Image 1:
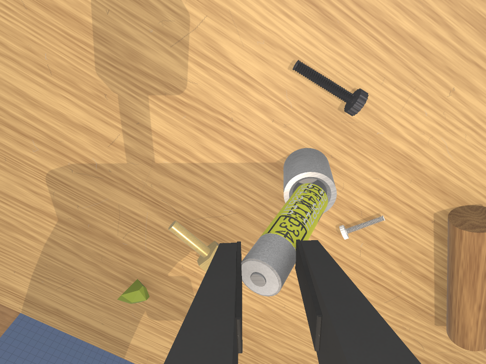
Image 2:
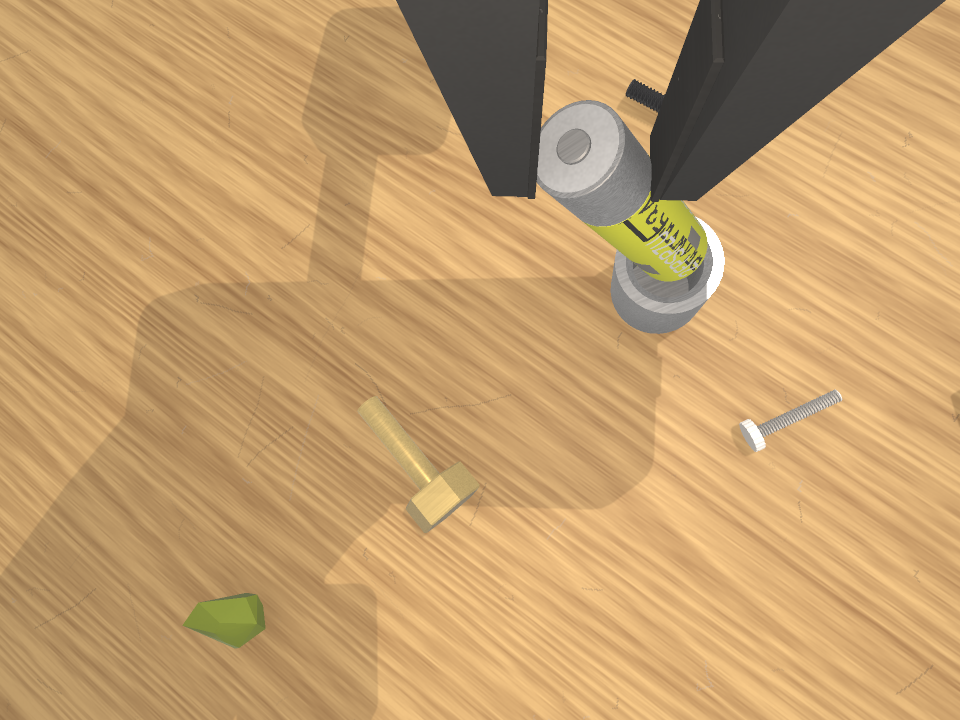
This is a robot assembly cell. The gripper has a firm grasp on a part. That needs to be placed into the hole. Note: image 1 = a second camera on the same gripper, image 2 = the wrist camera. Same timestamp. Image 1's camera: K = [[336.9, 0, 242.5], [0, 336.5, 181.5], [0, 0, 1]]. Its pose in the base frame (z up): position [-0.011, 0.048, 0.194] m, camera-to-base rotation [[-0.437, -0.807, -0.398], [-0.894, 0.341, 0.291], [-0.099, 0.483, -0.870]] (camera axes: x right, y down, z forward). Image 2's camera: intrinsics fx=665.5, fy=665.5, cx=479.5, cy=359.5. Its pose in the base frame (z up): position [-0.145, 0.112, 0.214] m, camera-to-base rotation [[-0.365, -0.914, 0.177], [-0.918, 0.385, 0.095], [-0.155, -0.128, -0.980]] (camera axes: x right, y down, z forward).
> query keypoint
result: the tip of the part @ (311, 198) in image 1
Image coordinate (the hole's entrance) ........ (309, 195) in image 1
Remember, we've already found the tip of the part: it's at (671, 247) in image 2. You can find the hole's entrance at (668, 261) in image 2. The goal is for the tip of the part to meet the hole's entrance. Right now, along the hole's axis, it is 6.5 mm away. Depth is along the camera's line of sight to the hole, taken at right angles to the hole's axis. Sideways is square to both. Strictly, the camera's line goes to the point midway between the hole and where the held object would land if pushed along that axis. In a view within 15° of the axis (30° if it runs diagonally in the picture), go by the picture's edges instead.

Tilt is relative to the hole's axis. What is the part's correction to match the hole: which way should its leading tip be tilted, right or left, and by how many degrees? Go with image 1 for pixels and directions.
Left, 21.5 degrees
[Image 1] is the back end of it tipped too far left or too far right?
left
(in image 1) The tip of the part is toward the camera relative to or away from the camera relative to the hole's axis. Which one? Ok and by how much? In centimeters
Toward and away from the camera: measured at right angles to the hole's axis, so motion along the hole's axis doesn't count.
Toward, 0.19 cm
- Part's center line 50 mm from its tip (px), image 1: (274, 254)
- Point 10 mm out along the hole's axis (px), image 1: (311, 204)
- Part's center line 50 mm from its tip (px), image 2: (604, 178)
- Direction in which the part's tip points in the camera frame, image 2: [0.51, 0.13, 0.85]
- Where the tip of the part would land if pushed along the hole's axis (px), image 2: (668, 254)
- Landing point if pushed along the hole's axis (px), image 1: (310, 192)
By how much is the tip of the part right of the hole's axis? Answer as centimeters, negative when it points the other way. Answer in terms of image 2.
-0.07
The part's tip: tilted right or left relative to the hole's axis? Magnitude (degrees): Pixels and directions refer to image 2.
Right, 20.4°
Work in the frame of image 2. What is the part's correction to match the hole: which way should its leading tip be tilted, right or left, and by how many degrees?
Left, 20.4 degrees
